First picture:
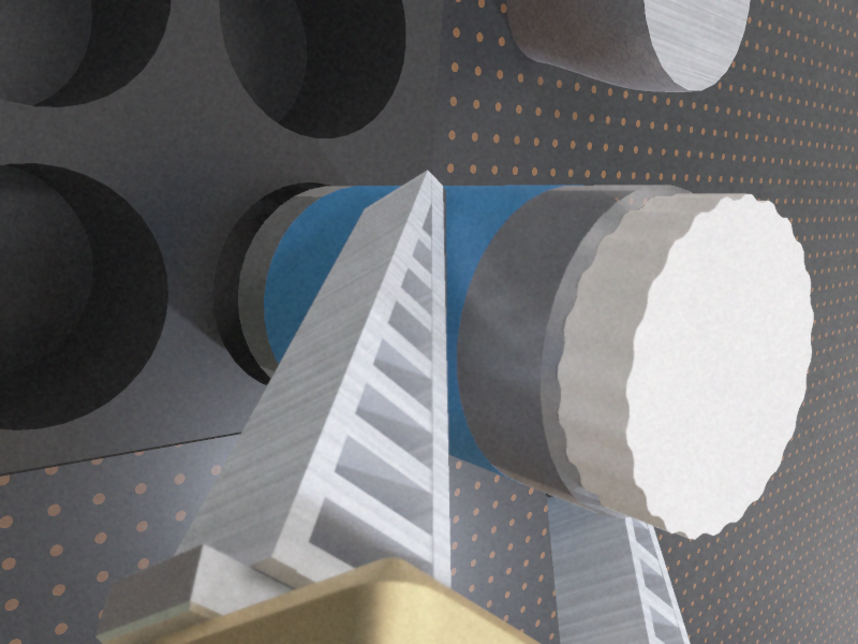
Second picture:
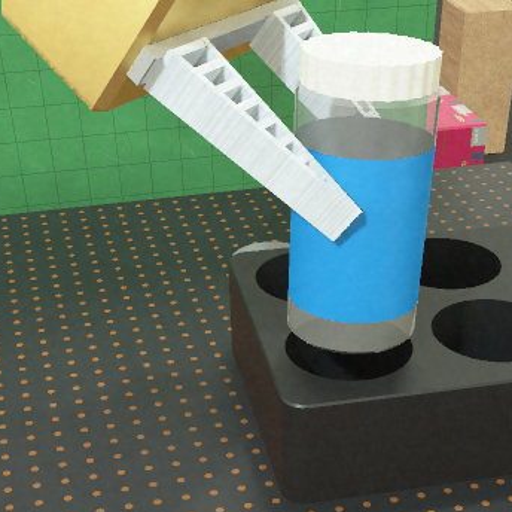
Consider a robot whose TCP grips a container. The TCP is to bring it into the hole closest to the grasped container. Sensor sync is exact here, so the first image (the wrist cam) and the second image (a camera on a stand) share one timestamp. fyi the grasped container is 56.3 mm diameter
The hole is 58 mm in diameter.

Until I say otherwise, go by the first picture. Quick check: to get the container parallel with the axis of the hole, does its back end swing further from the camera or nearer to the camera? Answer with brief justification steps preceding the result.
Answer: Leading end at (332, 293)
50 mm back along its center line: (456, 316)
If it were straight, that would be at (463, 325)
The difference has a component of 8.8 px nearer to the camera
At about 3.19 px/mm, that's 8.8 / 3.19 = 2.8 mm
Its back end leans asin(2.8 / 50) = 3° that way, so its leading end points further from the camera
Answer: further
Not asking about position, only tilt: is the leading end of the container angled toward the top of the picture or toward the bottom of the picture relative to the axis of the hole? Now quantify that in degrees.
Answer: 2° down
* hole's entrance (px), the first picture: (310, 288)
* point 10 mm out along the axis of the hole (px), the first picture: (331, 294)
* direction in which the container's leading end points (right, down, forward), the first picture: [-0.64, -0.13, 0.76]
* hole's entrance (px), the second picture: (348, 346)
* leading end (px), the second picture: (350, 326)
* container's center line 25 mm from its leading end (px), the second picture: (354, 273)
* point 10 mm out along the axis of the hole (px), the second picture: (349, 326)
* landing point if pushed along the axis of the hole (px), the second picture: (349, 346)
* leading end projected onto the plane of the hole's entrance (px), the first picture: (310, 287)
